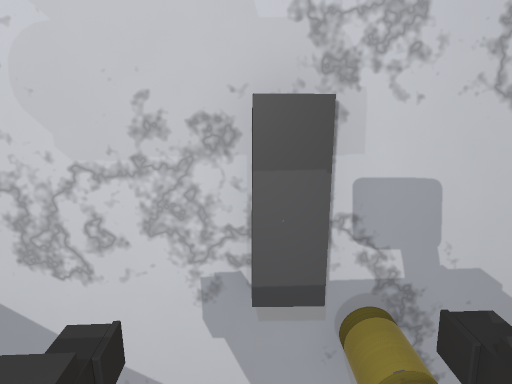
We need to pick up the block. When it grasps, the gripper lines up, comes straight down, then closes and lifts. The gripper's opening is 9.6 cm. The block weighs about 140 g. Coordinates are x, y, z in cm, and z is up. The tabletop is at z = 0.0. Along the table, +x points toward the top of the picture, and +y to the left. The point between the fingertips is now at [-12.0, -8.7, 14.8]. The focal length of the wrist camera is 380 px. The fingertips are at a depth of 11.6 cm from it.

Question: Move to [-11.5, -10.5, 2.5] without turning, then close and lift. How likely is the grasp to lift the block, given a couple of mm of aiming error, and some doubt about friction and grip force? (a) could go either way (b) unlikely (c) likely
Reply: a
